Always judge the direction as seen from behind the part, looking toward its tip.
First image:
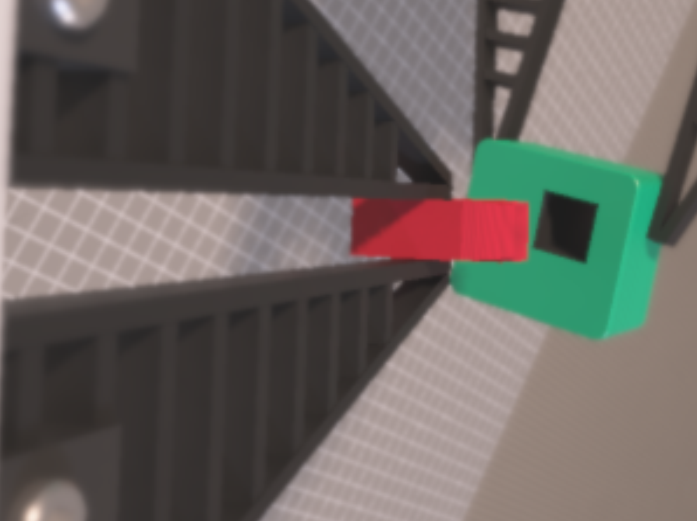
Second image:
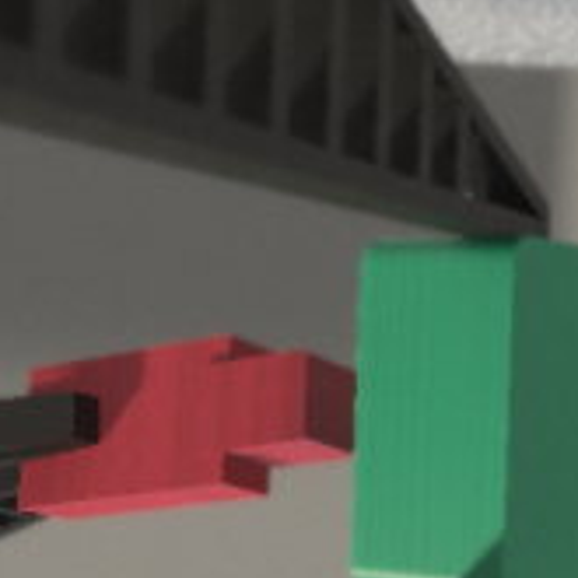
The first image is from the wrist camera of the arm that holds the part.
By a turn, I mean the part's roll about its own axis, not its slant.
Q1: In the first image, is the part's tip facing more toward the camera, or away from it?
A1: Away
